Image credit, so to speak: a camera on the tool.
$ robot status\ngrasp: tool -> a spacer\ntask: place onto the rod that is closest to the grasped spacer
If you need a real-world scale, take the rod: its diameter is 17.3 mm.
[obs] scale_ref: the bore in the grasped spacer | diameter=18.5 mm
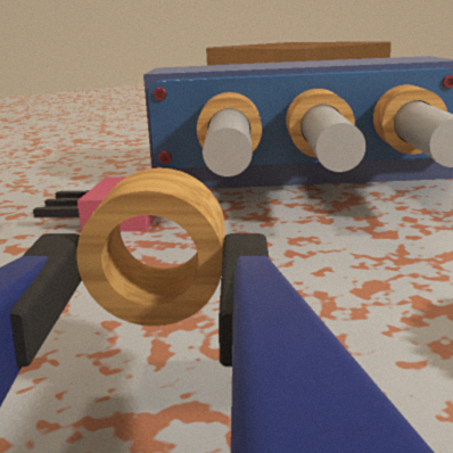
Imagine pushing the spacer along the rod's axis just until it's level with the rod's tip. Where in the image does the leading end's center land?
(190, 154)
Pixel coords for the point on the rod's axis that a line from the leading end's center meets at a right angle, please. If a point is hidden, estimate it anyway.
(221, 226)
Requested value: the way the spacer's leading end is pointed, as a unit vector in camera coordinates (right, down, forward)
[0.00, -0.31, 0.95]
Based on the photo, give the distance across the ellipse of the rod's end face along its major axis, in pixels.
49 px
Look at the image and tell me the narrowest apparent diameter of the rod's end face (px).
48 px
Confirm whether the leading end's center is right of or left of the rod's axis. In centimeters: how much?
left, 1.31 cm
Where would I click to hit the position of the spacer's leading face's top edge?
(159, 167)
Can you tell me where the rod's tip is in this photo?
(227, 152)
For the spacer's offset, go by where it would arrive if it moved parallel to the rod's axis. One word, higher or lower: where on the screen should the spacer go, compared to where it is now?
higher
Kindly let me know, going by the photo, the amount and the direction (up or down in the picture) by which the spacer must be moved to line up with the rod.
Up, 0.7 mm
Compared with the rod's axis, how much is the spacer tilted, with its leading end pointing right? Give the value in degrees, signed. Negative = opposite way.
0
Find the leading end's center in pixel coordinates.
(162, 229)
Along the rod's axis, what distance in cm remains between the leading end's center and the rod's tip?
Unclear from nearly end-on: roughly 6.90 to 9.00 cm. A look from the side would help.
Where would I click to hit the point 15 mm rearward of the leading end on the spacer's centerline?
(152, 254)
